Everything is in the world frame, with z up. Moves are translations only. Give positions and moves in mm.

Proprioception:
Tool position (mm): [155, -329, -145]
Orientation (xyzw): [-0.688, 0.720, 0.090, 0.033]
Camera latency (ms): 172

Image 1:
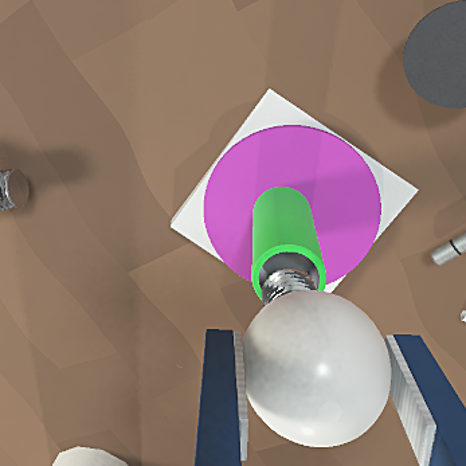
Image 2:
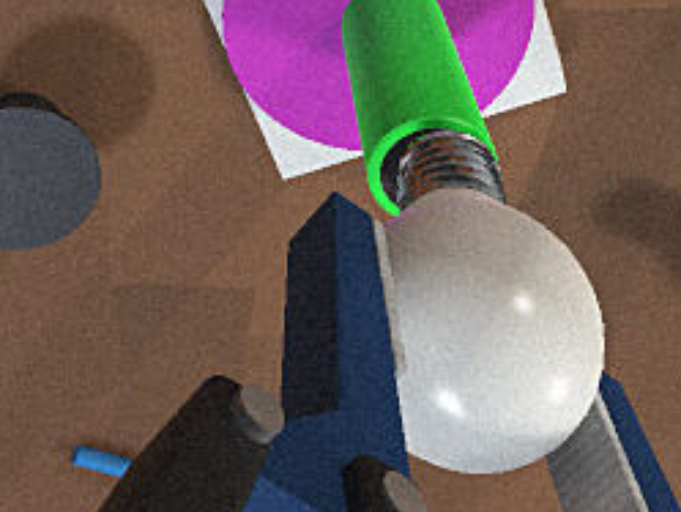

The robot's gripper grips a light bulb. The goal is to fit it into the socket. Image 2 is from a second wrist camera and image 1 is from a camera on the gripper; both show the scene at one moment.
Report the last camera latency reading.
172 ms
